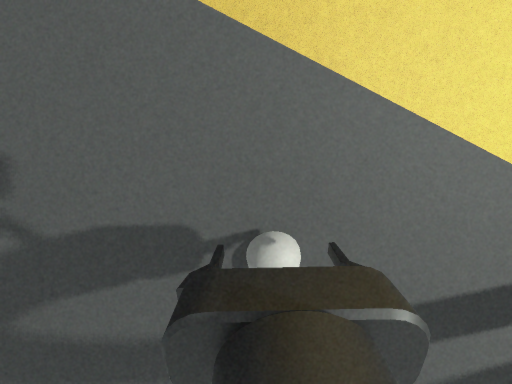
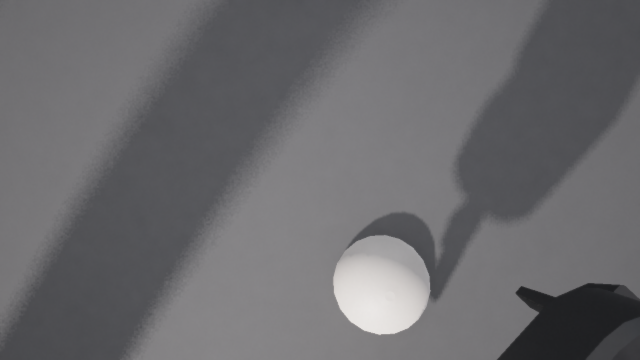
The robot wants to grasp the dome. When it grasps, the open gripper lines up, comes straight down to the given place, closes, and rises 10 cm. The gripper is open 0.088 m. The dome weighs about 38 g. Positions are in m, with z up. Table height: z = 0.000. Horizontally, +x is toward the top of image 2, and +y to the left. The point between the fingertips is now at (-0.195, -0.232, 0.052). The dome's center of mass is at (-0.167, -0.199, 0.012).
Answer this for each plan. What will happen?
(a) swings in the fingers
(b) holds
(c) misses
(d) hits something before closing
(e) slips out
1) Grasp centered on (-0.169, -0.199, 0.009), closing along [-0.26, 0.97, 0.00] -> b
